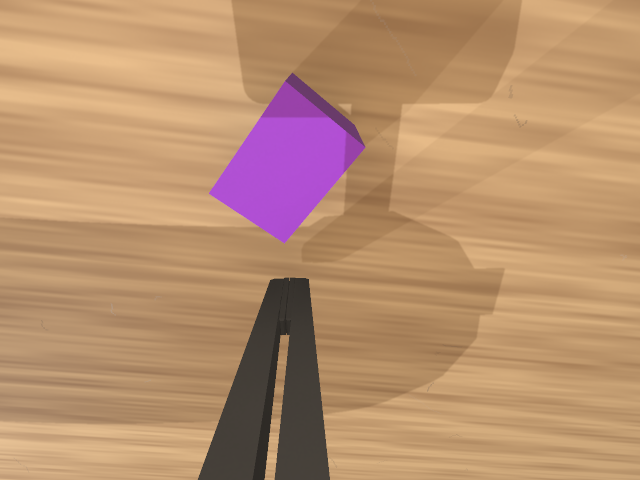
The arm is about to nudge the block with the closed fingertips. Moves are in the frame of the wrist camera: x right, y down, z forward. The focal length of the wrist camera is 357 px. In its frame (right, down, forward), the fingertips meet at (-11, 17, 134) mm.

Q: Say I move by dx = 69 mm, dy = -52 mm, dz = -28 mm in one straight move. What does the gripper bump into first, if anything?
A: Nothing
